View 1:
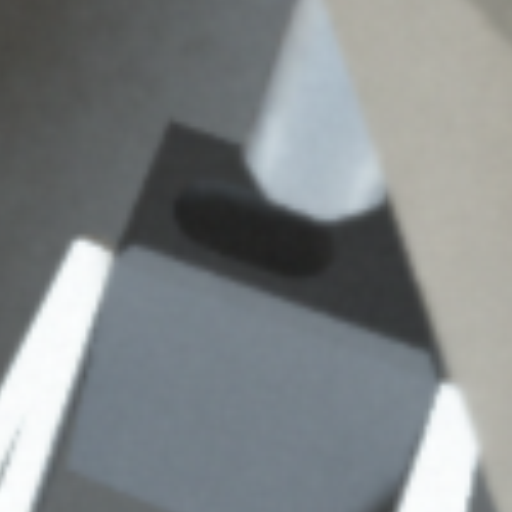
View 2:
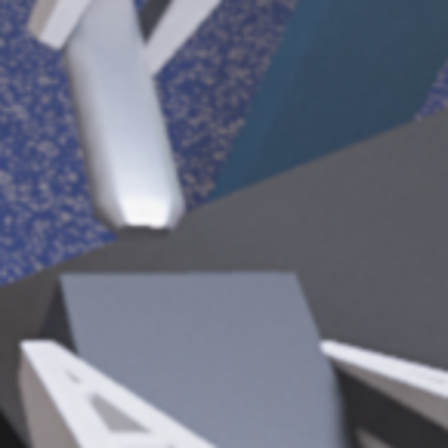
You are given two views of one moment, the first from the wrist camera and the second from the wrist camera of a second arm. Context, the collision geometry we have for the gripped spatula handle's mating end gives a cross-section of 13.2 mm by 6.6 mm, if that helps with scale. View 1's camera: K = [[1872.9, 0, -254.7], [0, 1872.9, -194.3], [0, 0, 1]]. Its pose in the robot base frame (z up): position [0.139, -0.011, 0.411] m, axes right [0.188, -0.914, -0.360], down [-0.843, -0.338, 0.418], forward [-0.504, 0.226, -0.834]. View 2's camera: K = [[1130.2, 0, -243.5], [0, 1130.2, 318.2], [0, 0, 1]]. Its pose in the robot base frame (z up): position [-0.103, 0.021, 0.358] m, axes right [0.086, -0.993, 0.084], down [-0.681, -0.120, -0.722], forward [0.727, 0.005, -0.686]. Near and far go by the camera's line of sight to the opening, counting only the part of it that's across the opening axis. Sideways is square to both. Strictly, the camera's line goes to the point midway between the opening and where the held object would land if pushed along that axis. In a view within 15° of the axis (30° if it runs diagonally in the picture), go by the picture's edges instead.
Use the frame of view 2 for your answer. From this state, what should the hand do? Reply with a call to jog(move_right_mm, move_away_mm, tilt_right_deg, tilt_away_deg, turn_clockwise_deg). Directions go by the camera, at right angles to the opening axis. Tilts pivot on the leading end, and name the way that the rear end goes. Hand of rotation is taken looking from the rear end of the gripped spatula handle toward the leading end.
jog(-4.9, 1.9, -3, 0, 1)
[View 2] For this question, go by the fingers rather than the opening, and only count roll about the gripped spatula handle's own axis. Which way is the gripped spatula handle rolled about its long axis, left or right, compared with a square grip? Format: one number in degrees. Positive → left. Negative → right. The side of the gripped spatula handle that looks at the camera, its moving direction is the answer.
25
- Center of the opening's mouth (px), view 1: (253, 228)
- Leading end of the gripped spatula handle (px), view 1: (302, 195)
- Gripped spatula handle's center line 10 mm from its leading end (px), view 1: (329, 125)
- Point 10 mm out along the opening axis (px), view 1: (272, 160)
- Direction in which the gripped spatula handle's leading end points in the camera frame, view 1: [-0.05, 0.77, 0.63]
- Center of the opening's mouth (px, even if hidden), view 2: (126, 306)
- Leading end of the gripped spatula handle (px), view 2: (143, 232)
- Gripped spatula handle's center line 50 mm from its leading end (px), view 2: (93, 6)
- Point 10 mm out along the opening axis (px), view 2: (111, 252)
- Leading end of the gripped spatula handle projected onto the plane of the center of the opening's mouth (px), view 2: (160, 289)
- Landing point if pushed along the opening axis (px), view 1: (281, 268)
